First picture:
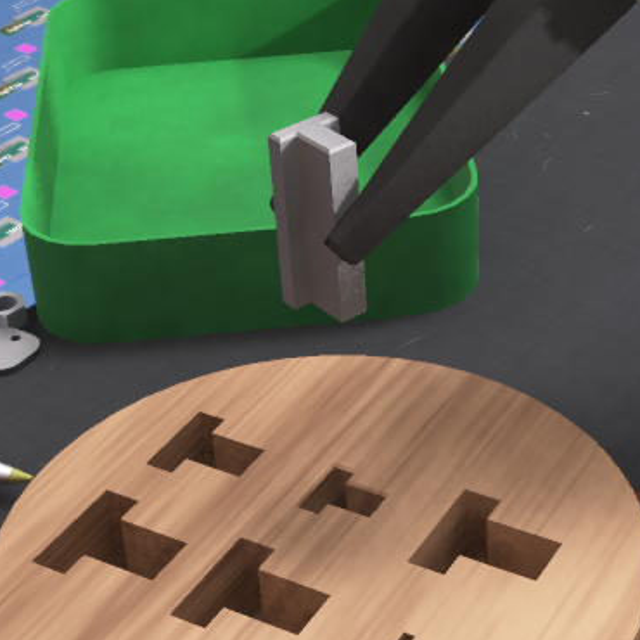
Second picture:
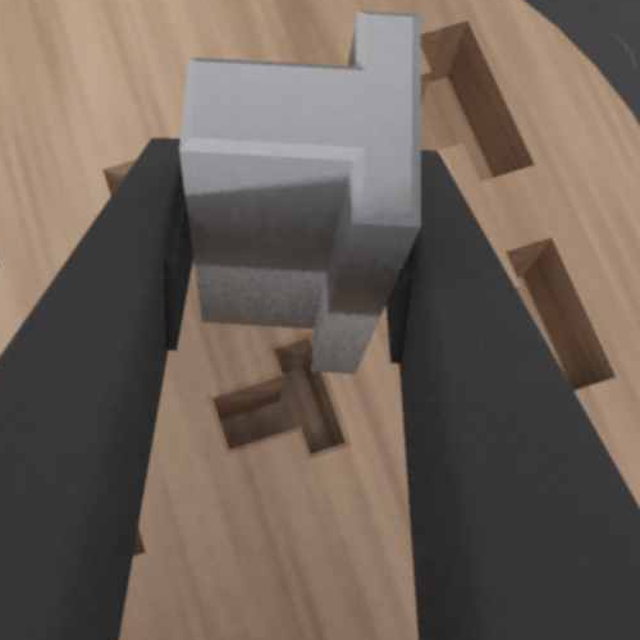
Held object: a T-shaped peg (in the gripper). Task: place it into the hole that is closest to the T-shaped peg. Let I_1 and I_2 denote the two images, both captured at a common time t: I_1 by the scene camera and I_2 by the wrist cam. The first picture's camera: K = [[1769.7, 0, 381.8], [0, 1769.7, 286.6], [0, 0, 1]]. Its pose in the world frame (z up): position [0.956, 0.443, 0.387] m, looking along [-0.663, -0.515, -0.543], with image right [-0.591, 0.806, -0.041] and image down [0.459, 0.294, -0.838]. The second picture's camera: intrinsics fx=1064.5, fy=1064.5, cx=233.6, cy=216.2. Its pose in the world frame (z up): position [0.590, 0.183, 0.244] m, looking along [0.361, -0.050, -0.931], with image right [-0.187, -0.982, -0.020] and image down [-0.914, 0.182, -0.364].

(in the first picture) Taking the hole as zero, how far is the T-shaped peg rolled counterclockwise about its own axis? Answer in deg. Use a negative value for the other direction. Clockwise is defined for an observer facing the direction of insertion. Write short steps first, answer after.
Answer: Across its tip, its midline runs from (307, 317) to (358, 292)
Matched to the hole, that would run from (316, 320) to (349, 288)
So it's rolled about 22° clockwise
Answer: -22
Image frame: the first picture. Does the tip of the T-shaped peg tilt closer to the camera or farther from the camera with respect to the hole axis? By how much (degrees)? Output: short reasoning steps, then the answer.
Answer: If it were straight, the T-shaped peg would be seen about 57° from end-on
It's seen about 57° from end-on
Its back end leans 57 - 57 = 0°
Answer: 0°
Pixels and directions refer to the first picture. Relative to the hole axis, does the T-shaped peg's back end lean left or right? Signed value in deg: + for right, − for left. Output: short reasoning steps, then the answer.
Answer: Tip at (332, 304)
50 mm back along its center line: (320, 150)
If it were straight, that would be at (322, 151)
The difference has a component of 1.5 px left
At about 3.69 px/mm, that's 1.5 / 3.69 = 0.4 mm
Its back end leans asin(0.4 / 50) = 0° that way
Answer: 0
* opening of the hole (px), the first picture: (346, 494)
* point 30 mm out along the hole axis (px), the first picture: (341, 417)
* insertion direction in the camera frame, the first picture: [0.04, 0.84, 0.54]
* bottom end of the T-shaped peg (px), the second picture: (280, 296)
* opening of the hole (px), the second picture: (274, 405)
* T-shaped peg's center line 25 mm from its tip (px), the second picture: (288, 230)
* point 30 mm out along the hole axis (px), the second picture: (276, 370)
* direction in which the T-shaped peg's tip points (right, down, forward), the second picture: [0.01, 0.36, 0.93]
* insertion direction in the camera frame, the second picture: [0.02, 0.36, 0.93]
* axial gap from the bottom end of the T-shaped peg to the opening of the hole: 70.8 mm
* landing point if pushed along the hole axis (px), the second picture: (272, 402)
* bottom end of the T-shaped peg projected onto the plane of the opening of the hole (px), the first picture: (345, 495)
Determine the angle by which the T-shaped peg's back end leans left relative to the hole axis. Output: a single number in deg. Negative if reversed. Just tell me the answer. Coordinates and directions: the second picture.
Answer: -1
